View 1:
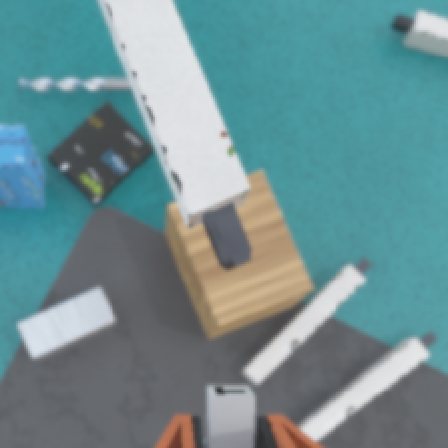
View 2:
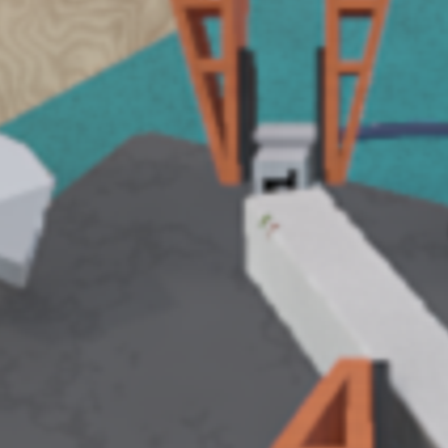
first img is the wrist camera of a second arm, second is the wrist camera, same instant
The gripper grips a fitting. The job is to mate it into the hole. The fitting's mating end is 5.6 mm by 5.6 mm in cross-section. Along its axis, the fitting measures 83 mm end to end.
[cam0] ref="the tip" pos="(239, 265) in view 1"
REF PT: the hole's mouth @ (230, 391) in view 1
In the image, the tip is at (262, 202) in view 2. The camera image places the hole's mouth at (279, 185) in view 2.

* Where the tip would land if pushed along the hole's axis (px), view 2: (277, 165)
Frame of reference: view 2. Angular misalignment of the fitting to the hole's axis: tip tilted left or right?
Left
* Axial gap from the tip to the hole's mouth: 24 mm
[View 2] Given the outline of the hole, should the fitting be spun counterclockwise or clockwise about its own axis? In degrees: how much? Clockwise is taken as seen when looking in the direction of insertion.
Can't tell exactly from this view: probably between 25 degrees clockwise and 6 degrees counterclockwise. I'd look again from closer, or from another side.
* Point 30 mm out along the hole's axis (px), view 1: (235, 230)
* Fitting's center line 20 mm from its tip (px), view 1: (194, 155)
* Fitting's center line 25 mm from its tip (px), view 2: (325, 281)
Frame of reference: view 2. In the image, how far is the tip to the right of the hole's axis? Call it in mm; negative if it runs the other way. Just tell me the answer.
0
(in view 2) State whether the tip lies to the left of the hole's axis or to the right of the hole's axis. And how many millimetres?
0 mm
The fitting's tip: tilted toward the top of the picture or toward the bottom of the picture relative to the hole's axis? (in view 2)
Up
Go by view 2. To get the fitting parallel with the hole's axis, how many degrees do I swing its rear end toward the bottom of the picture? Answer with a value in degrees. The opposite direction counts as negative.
-9
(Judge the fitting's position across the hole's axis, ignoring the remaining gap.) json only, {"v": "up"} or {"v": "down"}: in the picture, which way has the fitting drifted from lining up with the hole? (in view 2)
{"v": "up"}
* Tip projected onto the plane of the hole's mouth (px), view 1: (234, 396)
